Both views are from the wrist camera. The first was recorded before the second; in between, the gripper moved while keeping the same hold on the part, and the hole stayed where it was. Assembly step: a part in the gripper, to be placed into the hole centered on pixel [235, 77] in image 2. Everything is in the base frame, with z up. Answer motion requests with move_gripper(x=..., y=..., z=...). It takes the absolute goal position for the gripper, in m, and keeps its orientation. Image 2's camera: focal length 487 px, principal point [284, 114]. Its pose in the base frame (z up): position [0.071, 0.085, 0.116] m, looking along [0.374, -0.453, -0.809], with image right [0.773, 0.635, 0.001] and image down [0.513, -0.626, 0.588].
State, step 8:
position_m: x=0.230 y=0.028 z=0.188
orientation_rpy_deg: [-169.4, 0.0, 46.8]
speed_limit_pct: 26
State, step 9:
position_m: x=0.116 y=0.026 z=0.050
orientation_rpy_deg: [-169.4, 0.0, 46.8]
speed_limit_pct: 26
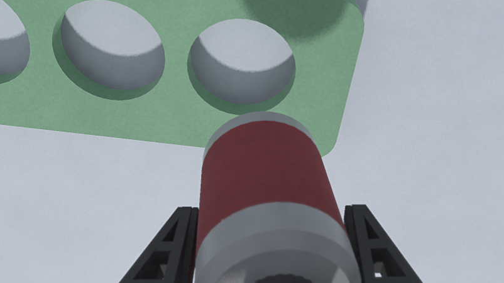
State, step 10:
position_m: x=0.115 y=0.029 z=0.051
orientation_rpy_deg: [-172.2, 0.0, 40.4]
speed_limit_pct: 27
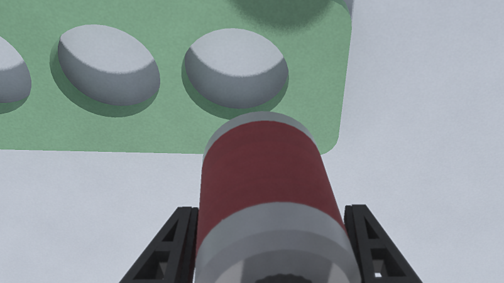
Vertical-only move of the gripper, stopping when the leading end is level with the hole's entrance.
move_gripper(x=0.115, y=0.029, z=0.028)
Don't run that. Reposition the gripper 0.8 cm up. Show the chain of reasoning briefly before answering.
Now at x=0.115 y=0.029 z=0.051
Move by x=0.000 y=0.000 z=0.008
x: 0.115 + 0.000 = 0.115
y: 0.029 + 0.000 = 0.029
z: 0.051 + 0.008 = 0.059
Final answer: move_gripper(x=0.115, y=0.029, z=0.059)
